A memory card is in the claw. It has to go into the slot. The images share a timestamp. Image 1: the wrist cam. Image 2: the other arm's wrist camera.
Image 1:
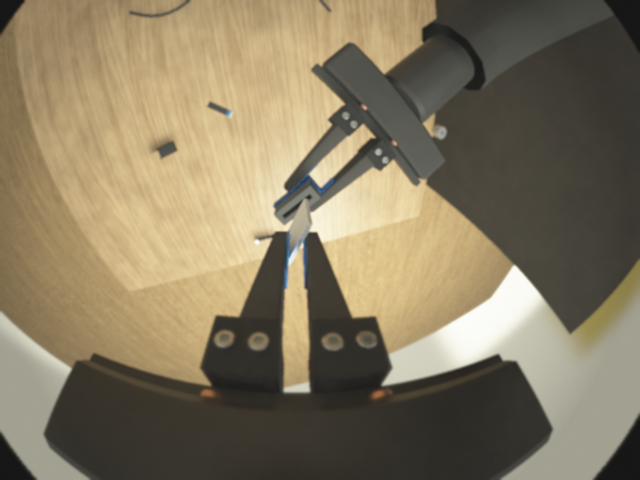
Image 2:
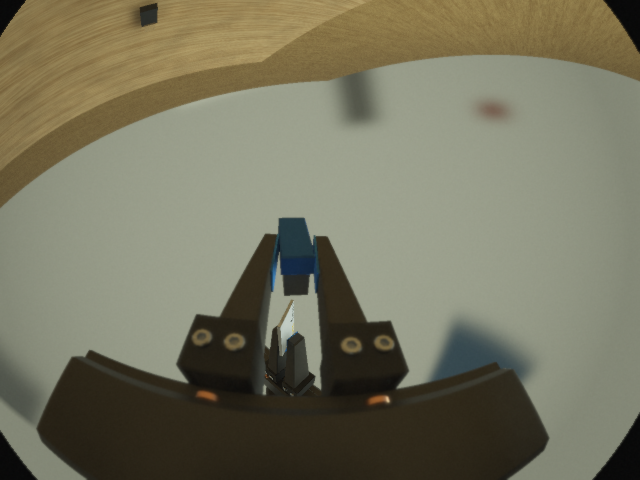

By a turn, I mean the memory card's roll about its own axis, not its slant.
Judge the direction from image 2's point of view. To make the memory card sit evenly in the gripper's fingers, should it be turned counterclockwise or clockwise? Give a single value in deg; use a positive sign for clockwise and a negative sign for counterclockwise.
24
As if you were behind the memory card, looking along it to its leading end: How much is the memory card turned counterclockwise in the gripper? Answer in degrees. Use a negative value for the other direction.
-24
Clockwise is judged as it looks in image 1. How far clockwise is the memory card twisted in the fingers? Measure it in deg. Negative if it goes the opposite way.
24
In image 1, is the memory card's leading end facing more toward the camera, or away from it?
Away
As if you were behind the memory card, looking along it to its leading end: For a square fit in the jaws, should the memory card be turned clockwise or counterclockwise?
Counterclockwise
